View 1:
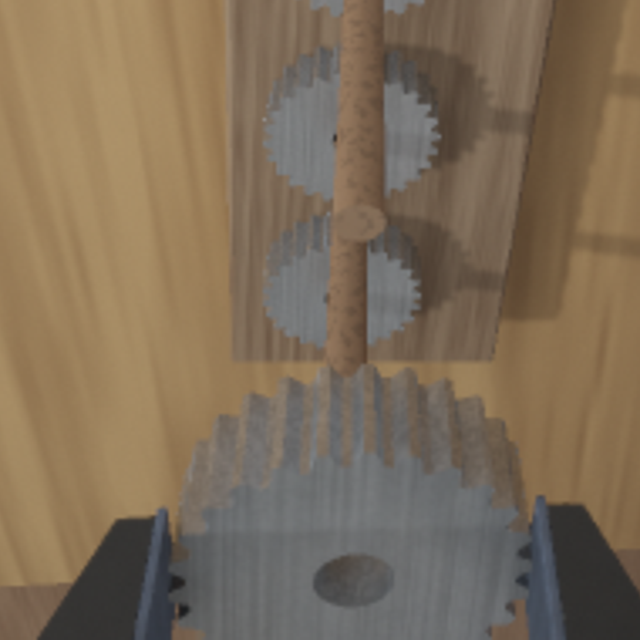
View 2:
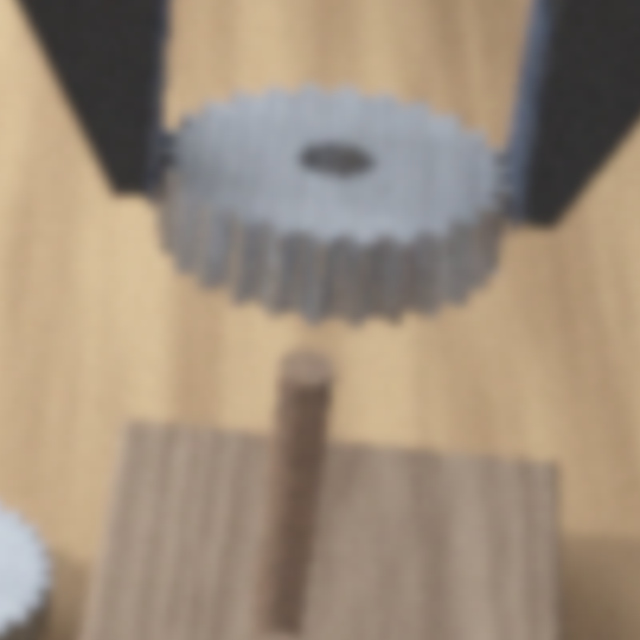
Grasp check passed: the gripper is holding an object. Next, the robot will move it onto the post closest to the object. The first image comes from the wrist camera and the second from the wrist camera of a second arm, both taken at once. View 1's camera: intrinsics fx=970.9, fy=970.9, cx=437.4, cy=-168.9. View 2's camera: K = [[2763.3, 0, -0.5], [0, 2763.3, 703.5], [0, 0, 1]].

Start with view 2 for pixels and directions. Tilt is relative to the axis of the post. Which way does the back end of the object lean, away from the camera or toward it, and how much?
Away from the camera, 6 degrees.

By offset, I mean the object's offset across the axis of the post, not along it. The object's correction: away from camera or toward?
Away from the camera.

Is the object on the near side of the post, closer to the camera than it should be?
Yes

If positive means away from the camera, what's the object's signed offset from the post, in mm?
-9 mm
